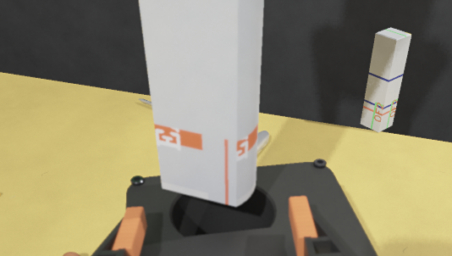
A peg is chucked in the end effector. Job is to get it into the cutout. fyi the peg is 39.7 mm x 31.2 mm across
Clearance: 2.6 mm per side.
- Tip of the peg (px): [208, 180]
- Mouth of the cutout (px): [223, 209]
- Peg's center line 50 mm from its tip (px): [204, 72]
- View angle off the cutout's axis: 51°
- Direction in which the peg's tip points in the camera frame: [-0.01, 0.73, 0.68]
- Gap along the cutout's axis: 14 mm
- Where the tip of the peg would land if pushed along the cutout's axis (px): [210, 207]
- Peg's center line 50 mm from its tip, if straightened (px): [203, 67]

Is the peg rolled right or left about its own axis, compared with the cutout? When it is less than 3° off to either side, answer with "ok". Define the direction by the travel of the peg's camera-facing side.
Left

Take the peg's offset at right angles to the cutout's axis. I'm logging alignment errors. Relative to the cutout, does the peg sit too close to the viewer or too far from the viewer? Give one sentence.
It sits too far from the viewer.

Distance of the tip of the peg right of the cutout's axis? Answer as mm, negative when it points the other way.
-6

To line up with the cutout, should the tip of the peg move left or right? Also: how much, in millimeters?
Right, 6 mm

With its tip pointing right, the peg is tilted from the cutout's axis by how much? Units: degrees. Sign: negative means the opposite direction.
0

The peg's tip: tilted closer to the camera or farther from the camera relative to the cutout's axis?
Farther
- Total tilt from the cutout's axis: 4°
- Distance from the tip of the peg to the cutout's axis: 6 mm
